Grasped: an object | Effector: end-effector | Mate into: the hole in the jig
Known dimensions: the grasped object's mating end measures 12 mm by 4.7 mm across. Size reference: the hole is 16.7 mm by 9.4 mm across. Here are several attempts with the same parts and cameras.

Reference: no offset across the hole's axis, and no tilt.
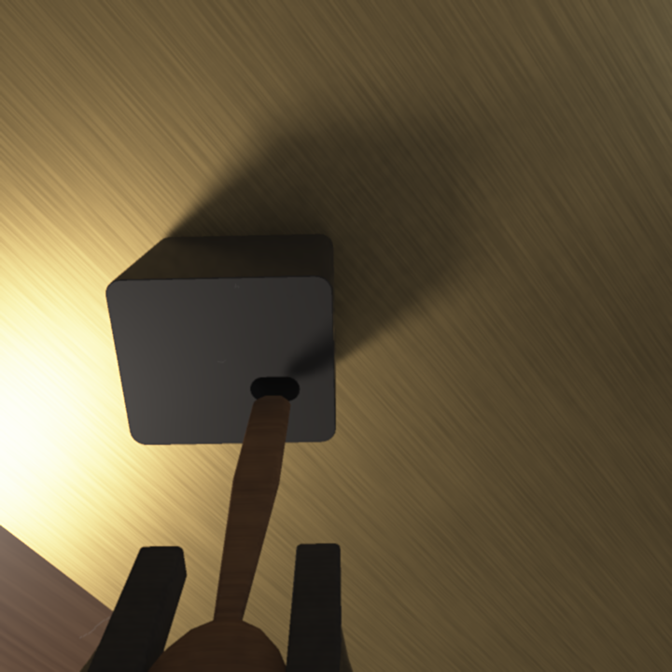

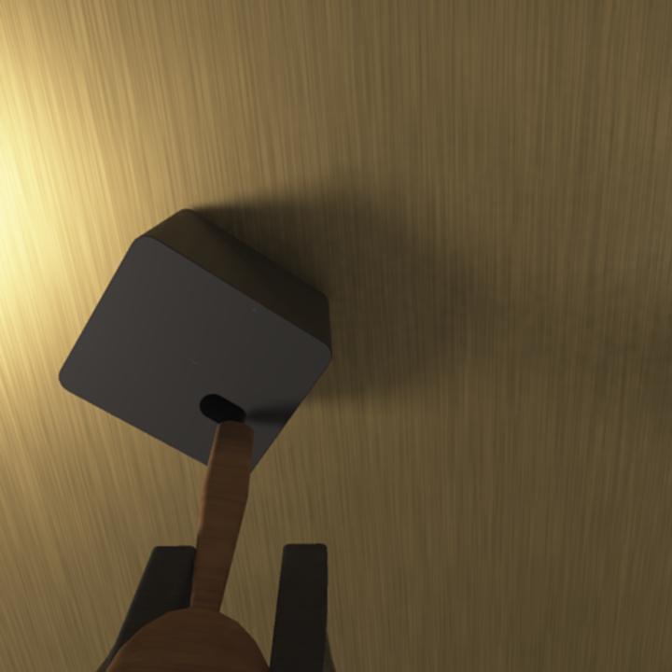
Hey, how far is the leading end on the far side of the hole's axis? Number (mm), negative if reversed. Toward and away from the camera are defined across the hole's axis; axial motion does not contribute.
+1.3

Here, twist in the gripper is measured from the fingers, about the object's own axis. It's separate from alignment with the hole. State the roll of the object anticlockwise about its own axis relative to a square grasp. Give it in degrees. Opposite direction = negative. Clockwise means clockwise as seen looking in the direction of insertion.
-16

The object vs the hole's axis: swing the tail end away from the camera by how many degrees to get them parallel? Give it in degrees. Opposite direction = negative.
+6
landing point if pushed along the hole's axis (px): (238, 419)
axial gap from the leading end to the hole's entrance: 4.4 mm

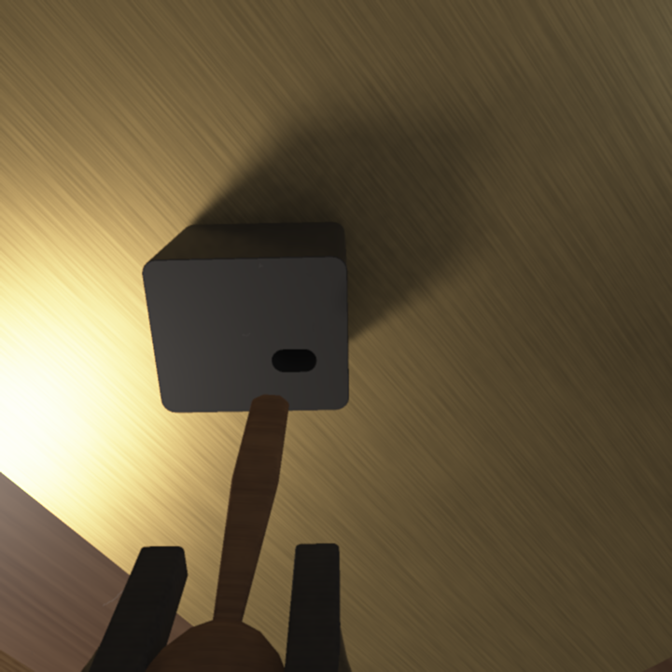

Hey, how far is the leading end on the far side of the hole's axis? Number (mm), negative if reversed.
+1.2

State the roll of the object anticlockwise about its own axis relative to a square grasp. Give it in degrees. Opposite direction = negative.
-5

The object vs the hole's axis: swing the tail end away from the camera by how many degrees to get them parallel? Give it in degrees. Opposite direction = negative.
0
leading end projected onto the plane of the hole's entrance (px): (279, 361)
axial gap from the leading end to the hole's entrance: 29.0 mm
